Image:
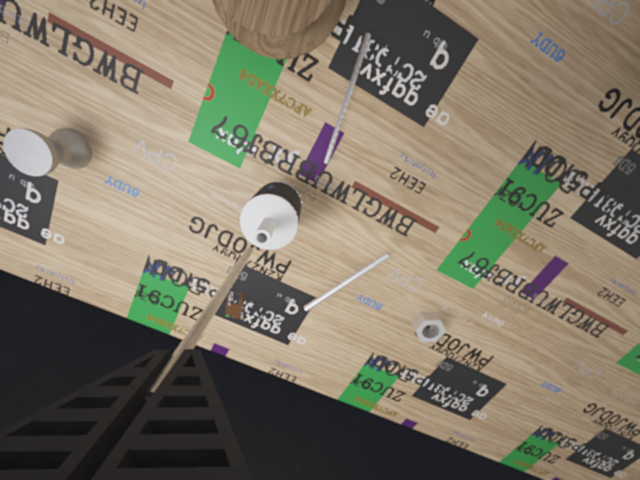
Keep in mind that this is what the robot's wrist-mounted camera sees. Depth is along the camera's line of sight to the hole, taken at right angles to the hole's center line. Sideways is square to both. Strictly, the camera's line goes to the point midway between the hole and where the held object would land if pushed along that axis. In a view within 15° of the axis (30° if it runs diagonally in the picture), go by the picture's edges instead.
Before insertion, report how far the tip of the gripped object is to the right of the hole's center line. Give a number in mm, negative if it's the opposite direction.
-4
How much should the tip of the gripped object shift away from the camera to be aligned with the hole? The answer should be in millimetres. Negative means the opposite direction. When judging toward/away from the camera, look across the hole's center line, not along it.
1
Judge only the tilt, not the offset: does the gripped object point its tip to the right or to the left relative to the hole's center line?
right
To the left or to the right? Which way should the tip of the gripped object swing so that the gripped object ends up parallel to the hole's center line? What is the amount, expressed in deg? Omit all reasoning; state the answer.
left, 2°
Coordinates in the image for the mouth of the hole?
(261, 237)
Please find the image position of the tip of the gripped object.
(249, 250)
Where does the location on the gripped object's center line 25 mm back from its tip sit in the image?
(238, 266)
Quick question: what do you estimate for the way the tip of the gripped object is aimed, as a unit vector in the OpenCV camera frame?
[0.01, -0.34, 0.94]
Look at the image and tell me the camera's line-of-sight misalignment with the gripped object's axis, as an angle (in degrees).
26°
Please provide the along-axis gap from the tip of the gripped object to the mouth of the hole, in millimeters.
28 mm
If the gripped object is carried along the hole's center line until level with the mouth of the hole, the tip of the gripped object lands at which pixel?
(257, 235)
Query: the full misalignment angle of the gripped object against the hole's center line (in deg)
2°
